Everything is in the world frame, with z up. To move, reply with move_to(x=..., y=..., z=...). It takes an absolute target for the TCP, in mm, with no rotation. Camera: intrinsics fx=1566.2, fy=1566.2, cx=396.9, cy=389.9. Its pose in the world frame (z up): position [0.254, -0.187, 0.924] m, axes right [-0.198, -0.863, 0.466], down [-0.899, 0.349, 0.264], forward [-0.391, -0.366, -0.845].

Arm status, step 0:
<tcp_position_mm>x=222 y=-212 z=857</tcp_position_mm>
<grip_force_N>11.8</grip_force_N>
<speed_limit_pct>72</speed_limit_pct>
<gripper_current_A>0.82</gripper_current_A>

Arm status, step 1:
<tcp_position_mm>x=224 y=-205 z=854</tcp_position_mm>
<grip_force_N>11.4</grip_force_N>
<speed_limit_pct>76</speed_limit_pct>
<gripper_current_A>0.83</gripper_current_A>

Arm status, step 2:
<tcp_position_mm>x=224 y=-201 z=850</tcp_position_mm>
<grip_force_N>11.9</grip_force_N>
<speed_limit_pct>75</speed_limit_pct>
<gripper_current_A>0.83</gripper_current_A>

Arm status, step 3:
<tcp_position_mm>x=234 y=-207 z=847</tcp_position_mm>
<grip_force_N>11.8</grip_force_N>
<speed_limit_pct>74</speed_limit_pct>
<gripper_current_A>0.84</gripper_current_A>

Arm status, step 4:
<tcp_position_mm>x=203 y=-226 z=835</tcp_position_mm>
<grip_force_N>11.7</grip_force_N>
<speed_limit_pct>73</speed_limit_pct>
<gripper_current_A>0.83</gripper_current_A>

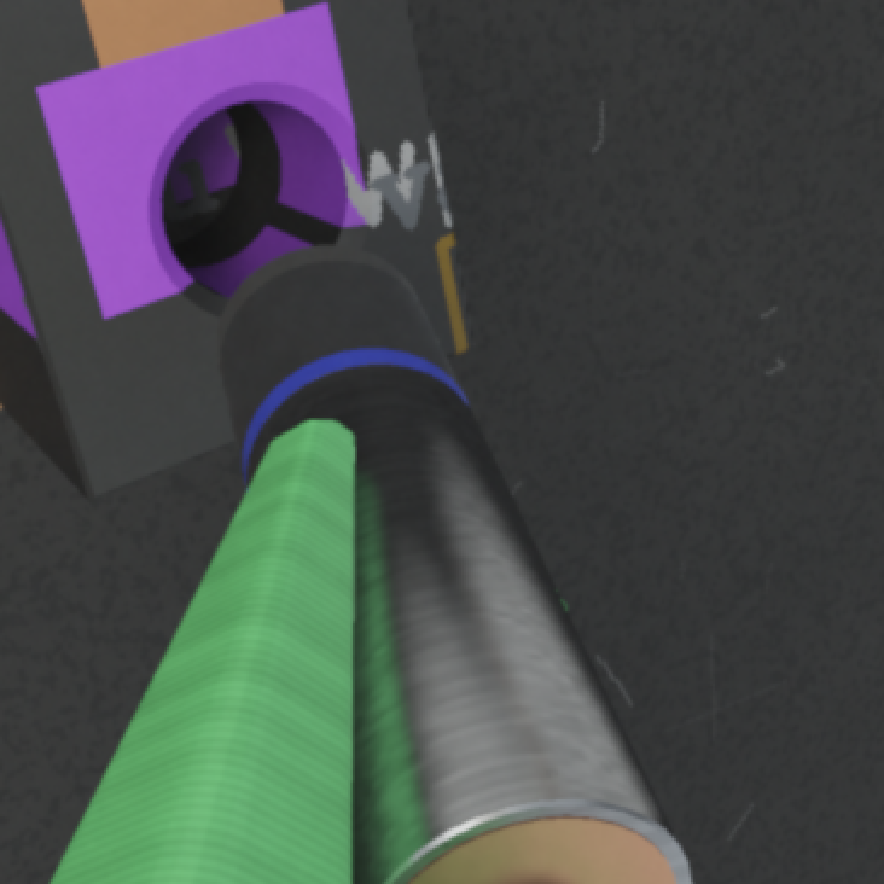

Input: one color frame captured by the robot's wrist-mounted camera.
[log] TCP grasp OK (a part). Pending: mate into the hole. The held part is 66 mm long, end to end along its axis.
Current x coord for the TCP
203
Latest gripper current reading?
0.83 A
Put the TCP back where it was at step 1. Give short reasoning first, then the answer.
Now at x=203 y=-226 z=835
Move by x=21 y=21 z=19
x: 203 + 21 = 224
y: -226 + 21 = -205
z: 835 + 19 = 854
Final answer: move_to(x=224, y=-205, z=854)
